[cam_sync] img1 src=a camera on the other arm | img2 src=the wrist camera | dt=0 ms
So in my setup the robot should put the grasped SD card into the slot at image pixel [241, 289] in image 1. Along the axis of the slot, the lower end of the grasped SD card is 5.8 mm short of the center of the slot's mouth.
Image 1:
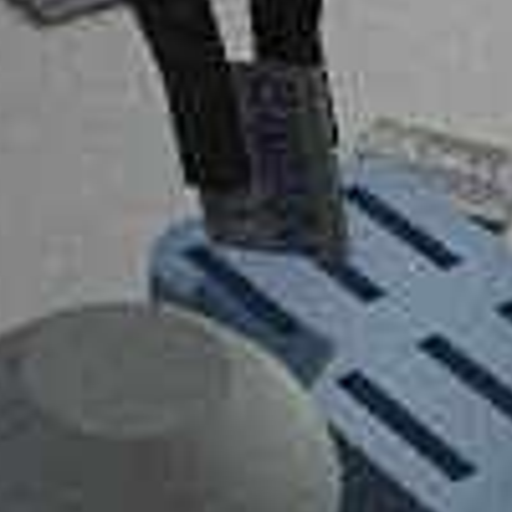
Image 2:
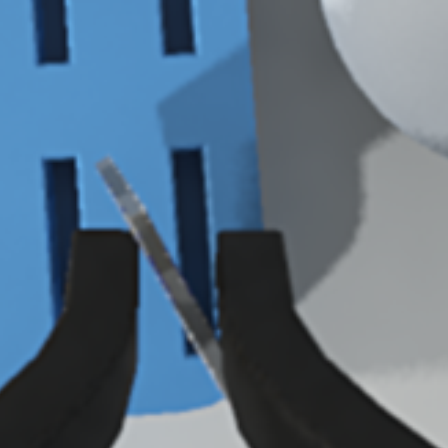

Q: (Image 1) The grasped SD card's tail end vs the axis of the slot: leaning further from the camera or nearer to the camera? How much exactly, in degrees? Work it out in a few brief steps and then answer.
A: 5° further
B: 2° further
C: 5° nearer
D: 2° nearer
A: If it were straight, the grasped SD card would be seen about 55° from end-on
It's seen about 60° from end-on
Its tail end leans 60 - 55 = 5° further from the camera, so its leading end points nearer to the camera
=> A
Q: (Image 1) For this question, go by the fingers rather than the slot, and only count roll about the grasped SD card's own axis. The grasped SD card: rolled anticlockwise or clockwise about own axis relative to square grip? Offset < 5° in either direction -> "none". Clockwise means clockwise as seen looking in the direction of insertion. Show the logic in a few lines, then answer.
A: Across its leading end, its midline runs from (213, 243) to (350, 260)
Square in the fingers, that would run from (238, 226) to (325, 279)
So it's rolled about 29° anticlockwise
=> Anticlockwise
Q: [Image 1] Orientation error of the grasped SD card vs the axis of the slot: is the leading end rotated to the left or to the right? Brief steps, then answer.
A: Leading end at (280, 251)
30 mm back along its center line: (247, 76)
If it were straight, that would be at (296, 82)
The difference has a component of 49.8 px to the left
At about 6.89 px/mm, that's 49.8 / 6.89 = 7.2 mm
Its tail end leans asin(7.2 / 30) = 14° that way, so its leading end points to the right
=> Right
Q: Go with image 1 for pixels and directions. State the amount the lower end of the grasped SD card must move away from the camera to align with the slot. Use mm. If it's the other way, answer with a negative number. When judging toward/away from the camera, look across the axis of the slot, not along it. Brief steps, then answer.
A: Leading end at (280, 251), slot at (241, 289)
Gap along the axis ≈ 5.8 mm
Pushed straight in, it lands at (277, 281)
Its miss has a component of 10.5 px further from the camera
Scale that way ≈ 3.81 px/mm
Offset = 10.5 / 3.81 = 2.8 mm
=> -2.8
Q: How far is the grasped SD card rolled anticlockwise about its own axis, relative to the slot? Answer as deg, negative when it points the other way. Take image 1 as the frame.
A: 25
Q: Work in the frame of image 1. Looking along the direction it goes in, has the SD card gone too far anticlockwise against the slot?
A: Yes
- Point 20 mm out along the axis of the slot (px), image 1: (250, 181)
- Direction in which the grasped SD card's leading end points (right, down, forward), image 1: [0.18, 0.82, 0.54]
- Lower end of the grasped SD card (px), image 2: (147, 243)
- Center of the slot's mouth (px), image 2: (195, 250)
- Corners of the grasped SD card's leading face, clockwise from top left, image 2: (93, 163), (109, 155), (200, 321), (185, 329)
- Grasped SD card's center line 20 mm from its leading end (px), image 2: (173, 284)
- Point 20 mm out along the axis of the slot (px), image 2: (199, 255)
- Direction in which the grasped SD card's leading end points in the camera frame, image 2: [-0.16, -0.11, 0.98]
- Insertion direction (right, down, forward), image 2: [-0.01, 0.09, 1.00]
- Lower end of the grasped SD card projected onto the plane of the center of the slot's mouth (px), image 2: (148, 242)
